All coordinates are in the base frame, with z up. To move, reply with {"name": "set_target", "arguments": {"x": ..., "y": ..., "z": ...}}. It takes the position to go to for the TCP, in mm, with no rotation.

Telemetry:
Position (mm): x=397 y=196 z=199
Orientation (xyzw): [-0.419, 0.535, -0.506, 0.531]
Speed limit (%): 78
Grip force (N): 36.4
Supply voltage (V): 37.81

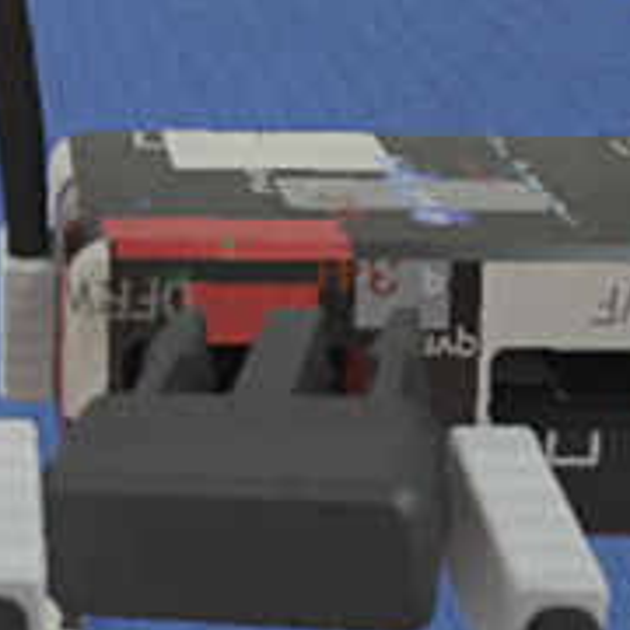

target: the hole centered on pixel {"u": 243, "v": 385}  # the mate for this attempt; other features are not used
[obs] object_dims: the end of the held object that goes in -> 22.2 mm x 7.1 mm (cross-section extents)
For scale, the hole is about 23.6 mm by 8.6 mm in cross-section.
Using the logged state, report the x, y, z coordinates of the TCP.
x=397 y=196 z=199
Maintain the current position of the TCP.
{"name": "set_target", "arguments": {"x": 397, "y": 196, "z": 199}}
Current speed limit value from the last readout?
78%
